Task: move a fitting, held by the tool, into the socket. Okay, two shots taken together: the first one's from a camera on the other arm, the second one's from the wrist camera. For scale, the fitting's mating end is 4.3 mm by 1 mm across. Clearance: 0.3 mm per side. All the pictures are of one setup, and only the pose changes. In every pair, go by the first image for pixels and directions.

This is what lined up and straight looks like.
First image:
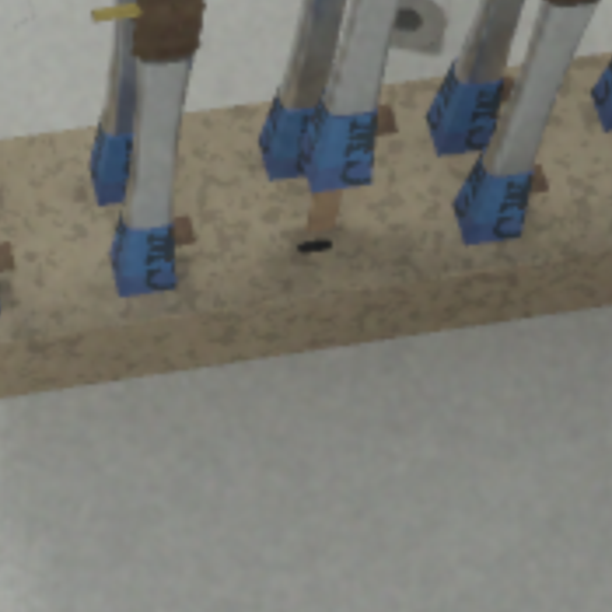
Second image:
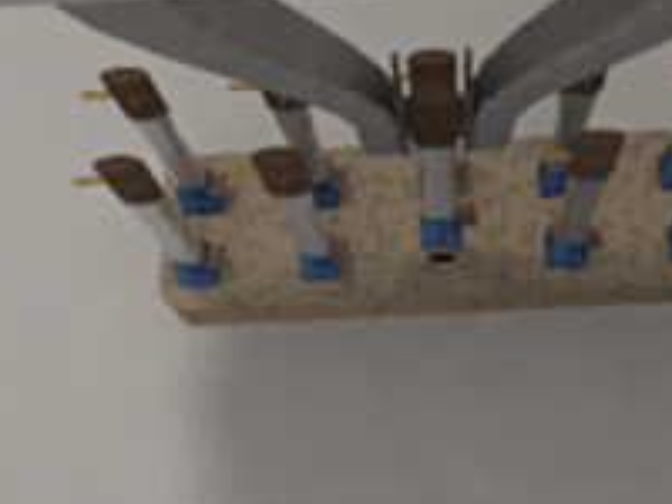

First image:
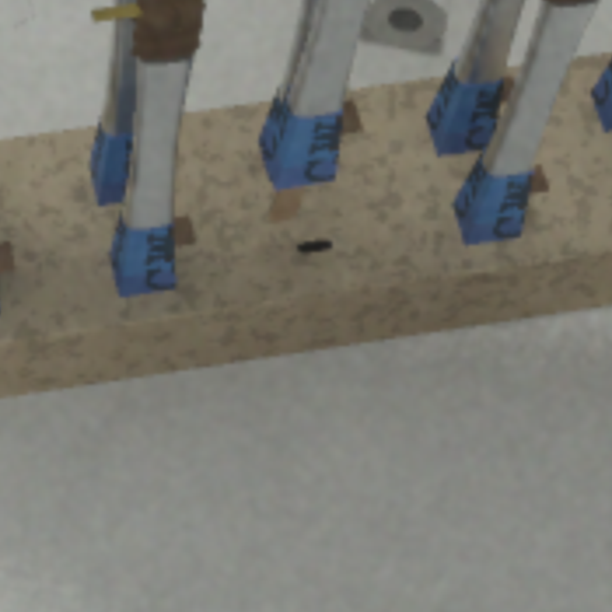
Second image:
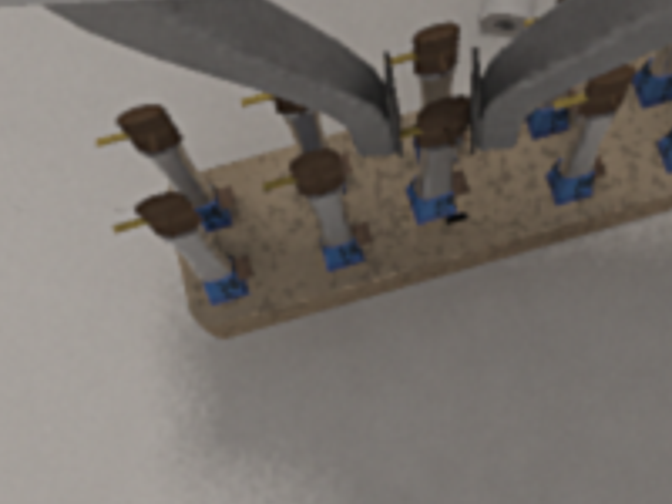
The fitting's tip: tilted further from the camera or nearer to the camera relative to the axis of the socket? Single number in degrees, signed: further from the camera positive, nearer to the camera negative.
4
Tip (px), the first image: [282, 218]
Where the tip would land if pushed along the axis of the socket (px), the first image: [274, 253]

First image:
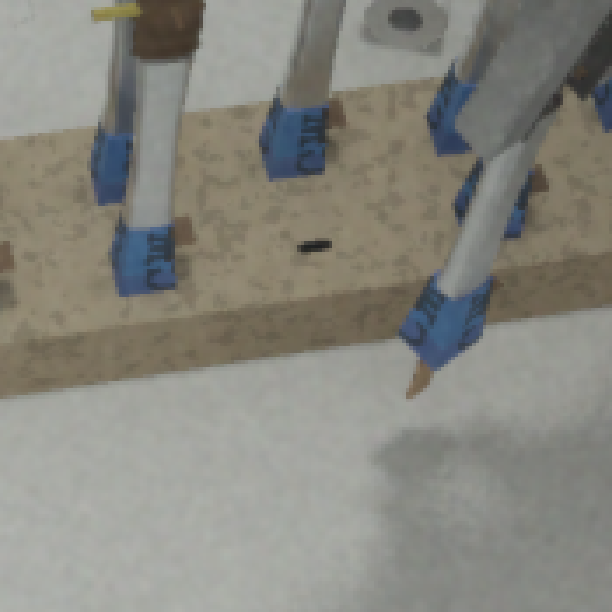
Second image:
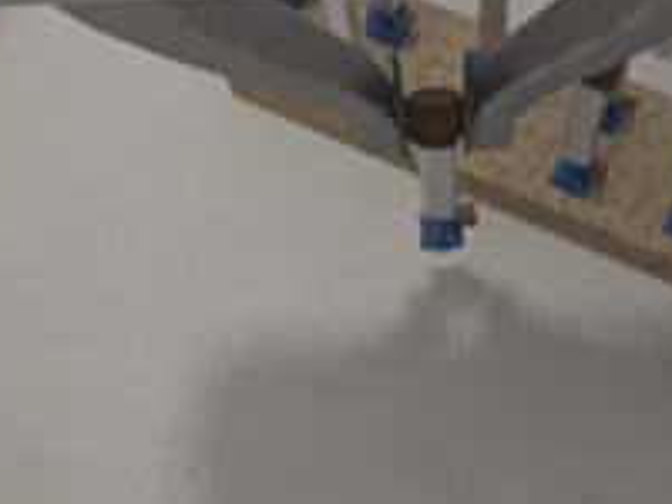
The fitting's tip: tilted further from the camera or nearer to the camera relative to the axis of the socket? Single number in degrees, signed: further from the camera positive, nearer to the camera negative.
0
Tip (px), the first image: [416, 391]
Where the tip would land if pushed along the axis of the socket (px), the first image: [413, 398]

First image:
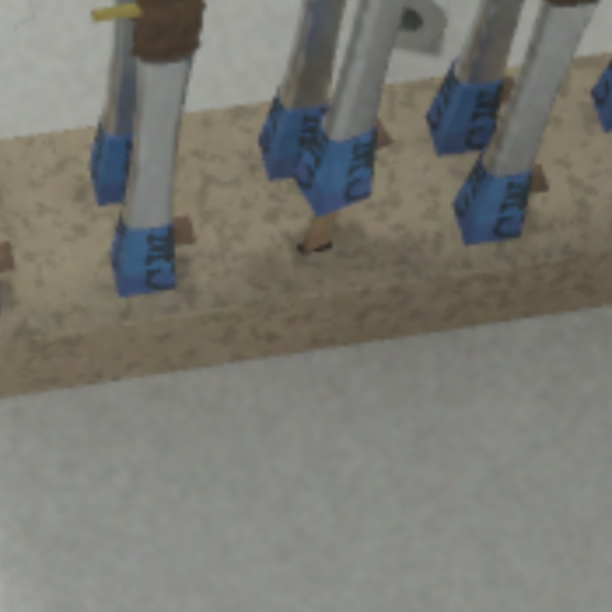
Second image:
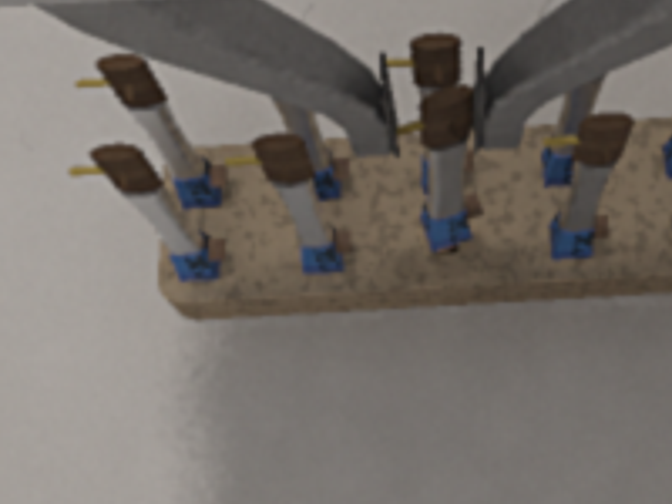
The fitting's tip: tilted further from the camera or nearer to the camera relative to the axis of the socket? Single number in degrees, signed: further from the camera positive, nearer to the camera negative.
0
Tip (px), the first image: [315, 245]
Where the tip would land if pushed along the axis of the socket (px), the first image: [315, 246]
